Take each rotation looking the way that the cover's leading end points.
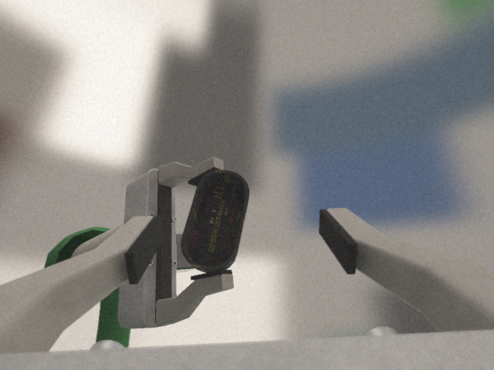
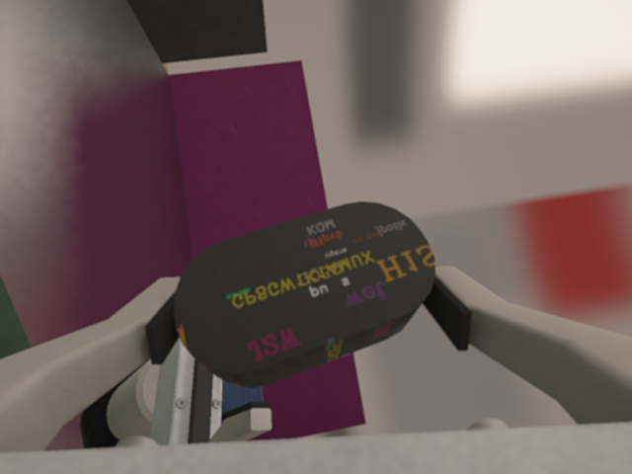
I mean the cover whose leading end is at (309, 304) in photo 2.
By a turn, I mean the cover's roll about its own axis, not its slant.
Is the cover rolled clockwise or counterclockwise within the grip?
counterclockwise
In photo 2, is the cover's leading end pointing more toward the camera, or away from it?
away
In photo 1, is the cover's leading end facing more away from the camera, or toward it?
toward
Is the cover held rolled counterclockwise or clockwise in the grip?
counterclockwise
